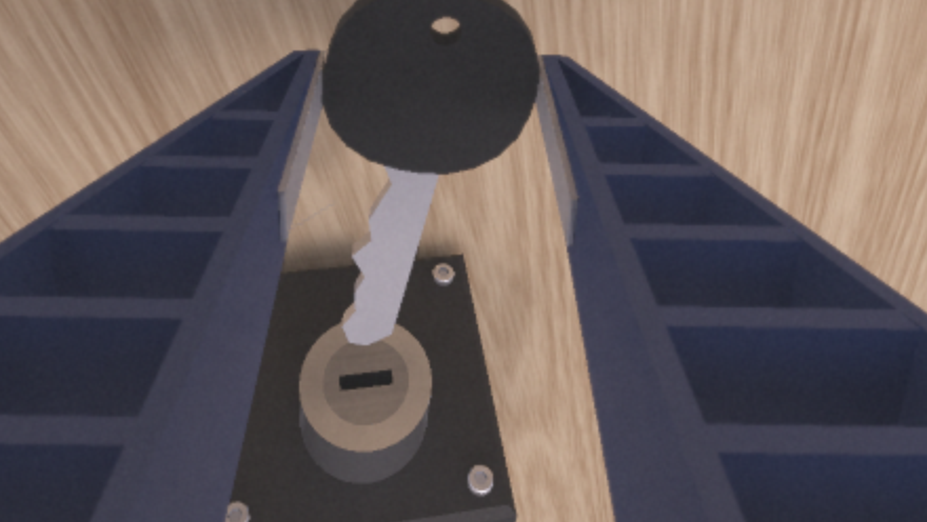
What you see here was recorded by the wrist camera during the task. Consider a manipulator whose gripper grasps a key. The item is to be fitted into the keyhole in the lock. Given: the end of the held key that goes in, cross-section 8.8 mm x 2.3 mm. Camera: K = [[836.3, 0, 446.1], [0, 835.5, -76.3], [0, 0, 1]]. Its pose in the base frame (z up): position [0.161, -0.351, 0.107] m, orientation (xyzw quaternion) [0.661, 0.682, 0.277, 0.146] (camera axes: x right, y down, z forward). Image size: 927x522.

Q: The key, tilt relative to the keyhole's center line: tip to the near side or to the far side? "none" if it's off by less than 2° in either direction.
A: Near side
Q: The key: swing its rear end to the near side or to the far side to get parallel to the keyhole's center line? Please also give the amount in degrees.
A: Near side, 12°
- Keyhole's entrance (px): (366, 380)
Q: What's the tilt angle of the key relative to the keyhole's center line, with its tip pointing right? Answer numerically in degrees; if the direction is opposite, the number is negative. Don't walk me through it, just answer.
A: -10
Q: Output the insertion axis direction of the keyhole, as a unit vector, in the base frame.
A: [1.00, 0.00, 0.00]
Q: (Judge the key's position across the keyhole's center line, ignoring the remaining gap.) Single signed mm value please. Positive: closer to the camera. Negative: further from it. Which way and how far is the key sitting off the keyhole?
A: 5.9
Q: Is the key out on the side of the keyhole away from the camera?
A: No
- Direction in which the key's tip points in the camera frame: [-0.24, 0.90, 0.37]
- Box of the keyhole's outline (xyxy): [339, 369, 393, 391]
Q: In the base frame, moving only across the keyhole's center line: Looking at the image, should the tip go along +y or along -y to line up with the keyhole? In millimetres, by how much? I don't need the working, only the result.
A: +y, 2.3 mm
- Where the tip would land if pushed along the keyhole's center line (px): (355, 416)
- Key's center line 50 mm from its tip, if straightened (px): (368, 106)
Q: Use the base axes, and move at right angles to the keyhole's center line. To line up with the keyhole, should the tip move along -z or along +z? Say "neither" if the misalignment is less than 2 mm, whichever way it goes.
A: -z
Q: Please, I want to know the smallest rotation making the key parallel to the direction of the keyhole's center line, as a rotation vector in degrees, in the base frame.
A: [0, 10, 11]
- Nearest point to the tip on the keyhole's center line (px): (370, 300)
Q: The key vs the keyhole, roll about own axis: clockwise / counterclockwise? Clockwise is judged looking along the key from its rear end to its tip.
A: Clockwise
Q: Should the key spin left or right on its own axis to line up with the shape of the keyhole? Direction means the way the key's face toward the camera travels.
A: Right
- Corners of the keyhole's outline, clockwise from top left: (339, 376), (391, 369), (393, 384), (339, 391)
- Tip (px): (358, 337)
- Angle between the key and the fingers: 85°
